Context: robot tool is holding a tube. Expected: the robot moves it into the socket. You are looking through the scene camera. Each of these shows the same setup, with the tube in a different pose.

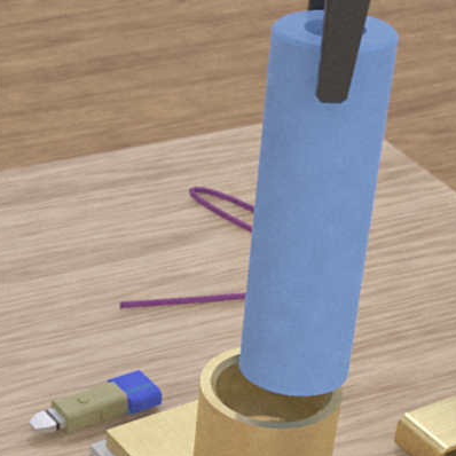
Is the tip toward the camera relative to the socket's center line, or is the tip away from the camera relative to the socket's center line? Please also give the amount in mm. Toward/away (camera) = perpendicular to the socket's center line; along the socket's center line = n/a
5.3 mm away

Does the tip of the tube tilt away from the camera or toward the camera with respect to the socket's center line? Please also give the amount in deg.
4° toward

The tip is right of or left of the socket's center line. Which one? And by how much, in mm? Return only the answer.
6.8 mm right

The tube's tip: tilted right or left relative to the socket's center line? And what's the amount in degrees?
1° right
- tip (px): x=293, y=366
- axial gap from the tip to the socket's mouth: 5.4 mm

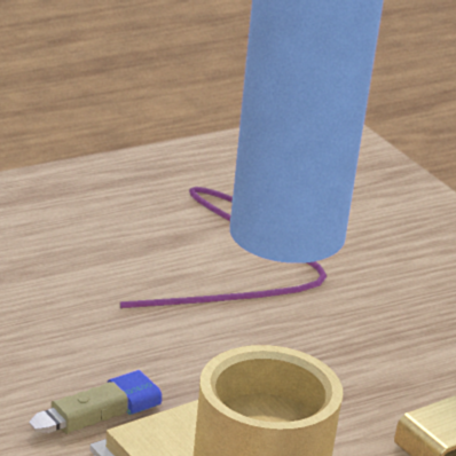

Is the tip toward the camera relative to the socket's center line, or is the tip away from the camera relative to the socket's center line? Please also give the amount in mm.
7.4 mm away

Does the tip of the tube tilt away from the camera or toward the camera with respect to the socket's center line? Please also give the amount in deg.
1° away

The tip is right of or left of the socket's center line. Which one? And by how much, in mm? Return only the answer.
1.4 mm left

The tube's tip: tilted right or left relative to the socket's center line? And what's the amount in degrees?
0°
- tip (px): x=287, y=232
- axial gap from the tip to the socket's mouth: 57.2 mm

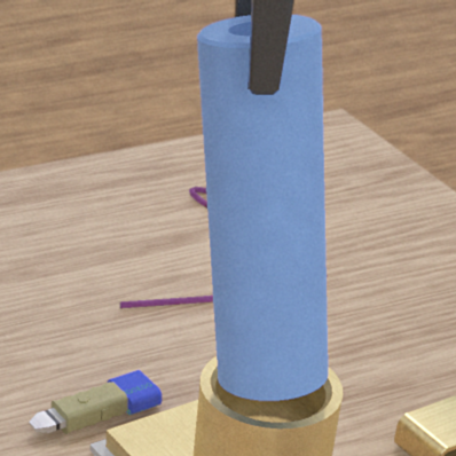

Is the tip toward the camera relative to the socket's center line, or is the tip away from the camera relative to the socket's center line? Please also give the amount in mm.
0.0 mm

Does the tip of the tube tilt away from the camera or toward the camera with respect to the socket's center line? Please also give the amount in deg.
8° toward

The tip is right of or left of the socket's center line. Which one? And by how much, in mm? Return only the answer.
0.1 mm right

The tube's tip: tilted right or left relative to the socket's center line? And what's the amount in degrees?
9° right
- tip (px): x=272, y=374
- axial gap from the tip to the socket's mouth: 4.6 mm

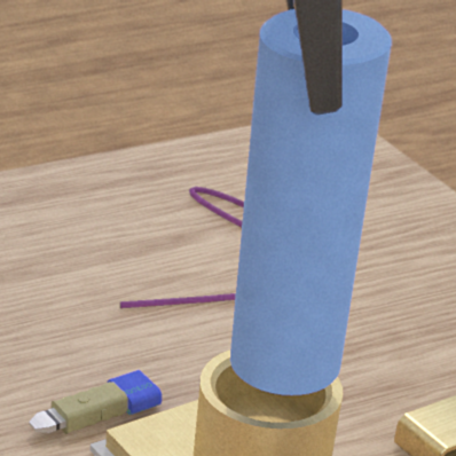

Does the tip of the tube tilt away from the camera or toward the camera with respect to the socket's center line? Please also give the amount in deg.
3° away

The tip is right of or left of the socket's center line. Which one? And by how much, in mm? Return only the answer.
3.6 mm right

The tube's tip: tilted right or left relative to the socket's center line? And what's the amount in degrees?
1° right
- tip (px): x=285, y=360
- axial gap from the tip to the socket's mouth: 10.9 mm

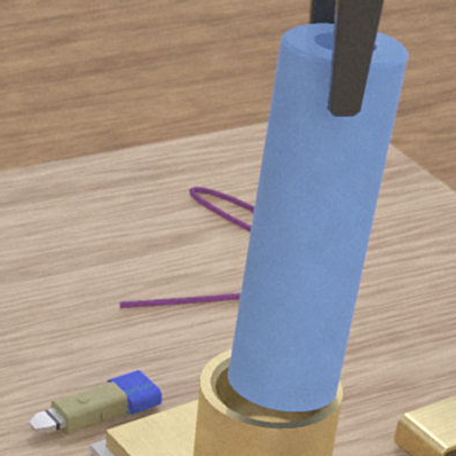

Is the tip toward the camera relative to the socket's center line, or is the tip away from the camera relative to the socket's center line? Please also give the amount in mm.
2.2 mm toward

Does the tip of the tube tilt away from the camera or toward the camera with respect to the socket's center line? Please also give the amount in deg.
5° toward

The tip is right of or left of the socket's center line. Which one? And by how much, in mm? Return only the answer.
3.7 mm right

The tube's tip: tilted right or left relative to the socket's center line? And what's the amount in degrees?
2° left
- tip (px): x=282, y=381
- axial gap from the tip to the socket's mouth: 3.8 mm

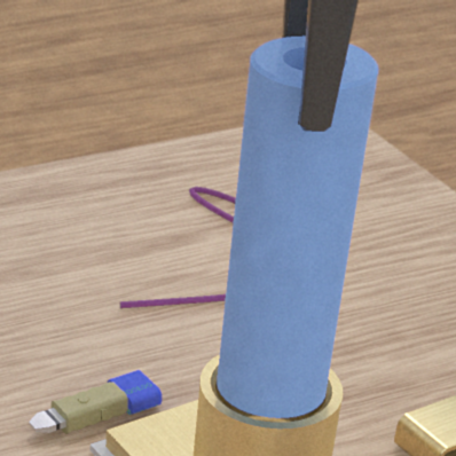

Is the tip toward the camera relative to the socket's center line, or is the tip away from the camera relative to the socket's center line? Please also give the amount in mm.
0.0 mm

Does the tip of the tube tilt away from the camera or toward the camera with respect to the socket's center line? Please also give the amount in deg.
0°

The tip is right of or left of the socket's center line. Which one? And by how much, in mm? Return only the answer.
0.0 mm

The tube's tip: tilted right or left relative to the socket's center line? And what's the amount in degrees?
0°
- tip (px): x=271, y=385
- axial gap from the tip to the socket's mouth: 0.2 mm

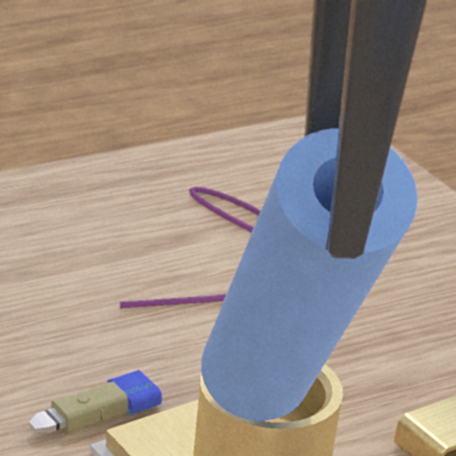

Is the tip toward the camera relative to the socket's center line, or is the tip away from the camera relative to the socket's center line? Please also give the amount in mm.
5.8 mm toward

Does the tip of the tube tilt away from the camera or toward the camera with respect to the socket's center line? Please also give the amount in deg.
30° away

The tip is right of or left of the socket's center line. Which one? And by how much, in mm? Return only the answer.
6.0 mm left

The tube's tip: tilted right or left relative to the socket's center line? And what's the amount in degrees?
9° left
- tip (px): x=255, y=369
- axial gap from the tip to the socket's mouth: 10.0 mm

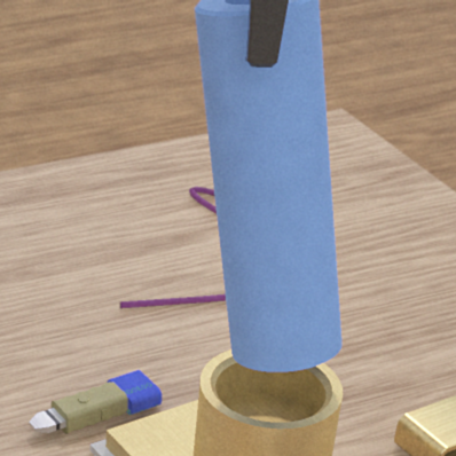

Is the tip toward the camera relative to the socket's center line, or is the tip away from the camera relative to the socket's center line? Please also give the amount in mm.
5.6 mm away

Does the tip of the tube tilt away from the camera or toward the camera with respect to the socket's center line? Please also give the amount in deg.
8° toward

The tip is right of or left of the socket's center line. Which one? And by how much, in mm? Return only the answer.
3.5 mm right

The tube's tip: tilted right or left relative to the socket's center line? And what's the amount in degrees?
12° right
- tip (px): x=286, y=347
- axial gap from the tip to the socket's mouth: 12.9 mm
